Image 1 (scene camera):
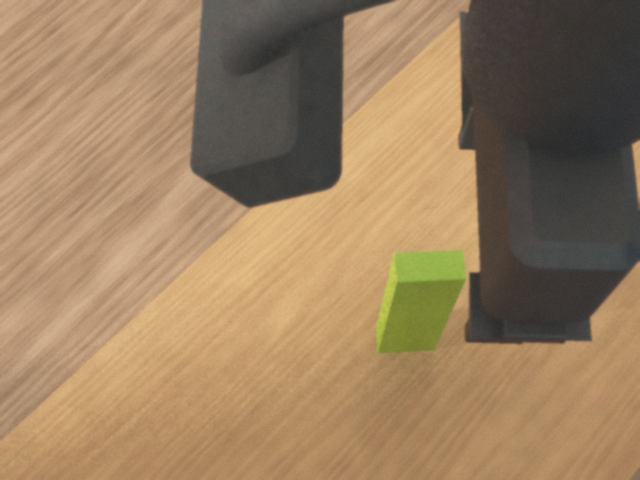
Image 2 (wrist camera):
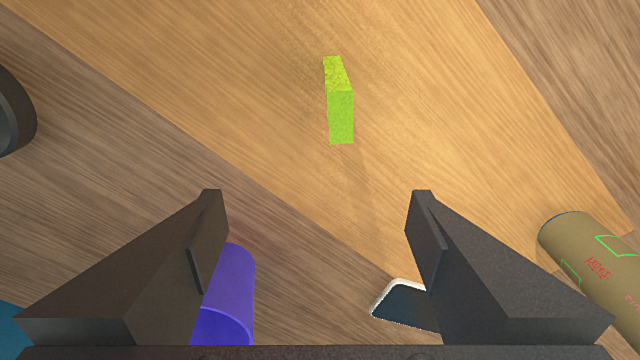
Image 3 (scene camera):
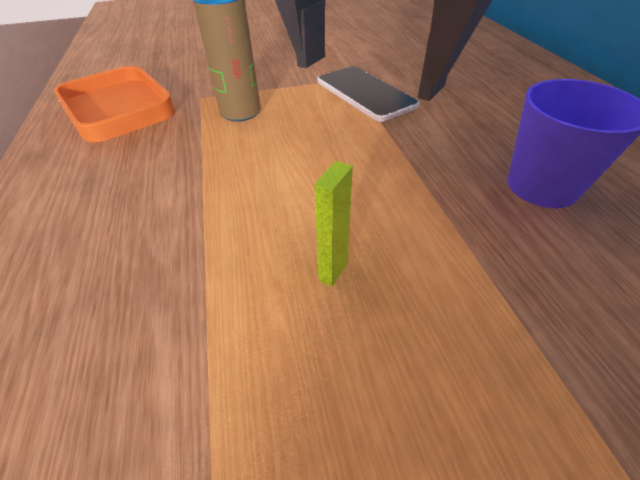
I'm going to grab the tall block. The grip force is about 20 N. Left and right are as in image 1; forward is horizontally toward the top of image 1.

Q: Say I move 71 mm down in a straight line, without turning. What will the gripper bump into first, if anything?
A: Nothing
